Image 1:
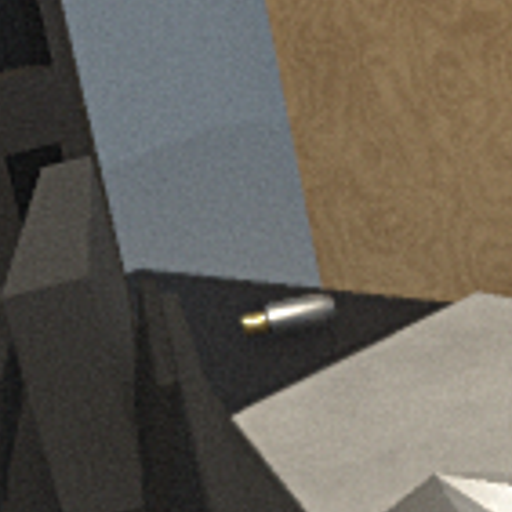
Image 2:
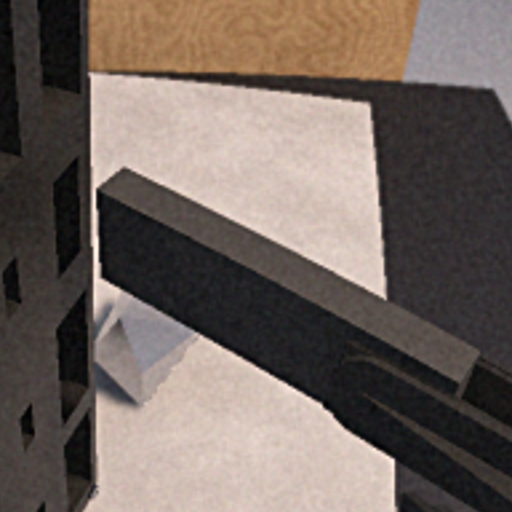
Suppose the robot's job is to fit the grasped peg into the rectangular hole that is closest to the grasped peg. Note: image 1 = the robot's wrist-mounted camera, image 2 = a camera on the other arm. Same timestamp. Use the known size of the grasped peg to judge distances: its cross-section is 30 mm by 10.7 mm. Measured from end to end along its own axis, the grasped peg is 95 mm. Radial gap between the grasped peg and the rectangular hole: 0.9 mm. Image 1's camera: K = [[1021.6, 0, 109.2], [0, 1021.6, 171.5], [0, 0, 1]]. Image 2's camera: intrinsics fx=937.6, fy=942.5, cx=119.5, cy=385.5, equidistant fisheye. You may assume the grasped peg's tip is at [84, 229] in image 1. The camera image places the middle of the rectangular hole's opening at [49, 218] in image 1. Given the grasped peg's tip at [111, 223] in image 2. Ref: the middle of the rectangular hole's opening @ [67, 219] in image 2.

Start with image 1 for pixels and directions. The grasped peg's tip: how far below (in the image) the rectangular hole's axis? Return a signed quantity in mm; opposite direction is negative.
1.0
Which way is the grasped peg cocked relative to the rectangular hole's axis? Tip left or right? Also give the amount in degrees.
12° right
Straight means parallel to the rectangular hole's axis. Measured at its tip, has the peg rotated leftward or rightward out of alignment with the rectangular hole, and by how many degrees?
Rightward, 12°
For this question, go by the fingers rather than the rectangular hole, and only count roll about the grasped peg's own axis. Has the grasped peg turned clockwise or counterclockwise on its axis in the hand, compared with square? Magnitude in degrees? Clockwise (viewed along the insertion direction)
17° counterclockwise
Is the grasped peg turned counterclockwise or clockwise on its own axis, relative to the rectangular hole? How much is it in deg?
2° counterclockwise
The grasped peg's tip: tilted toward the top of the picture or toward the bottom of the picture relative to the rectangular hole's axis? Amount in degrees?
2° up
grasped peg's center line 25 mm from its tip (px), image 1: [83, 258]
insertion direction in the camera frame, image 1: [-0.22, -0.13, 0.97]
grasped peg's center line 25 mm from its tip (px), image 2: [192, 266]
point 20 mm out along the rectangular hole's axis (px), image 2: [140, 243]
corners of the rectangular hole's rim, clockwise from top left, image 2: [78, 154], [80, 250], [58, 280], [52, 183]
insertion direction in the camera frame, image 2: [-0.90, -0.35, 0.27]
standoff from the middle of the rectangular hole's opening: 9.3 mm
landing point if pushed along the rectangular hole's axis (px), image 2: [78, 213]
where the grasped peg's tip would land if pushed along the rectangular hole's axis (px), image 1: [76, 221]
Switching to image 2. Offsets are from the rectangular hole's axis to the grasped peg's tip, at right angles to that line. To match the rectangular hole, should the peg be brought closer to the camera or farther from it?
Closer
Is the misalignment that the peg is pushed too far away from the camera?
Yes
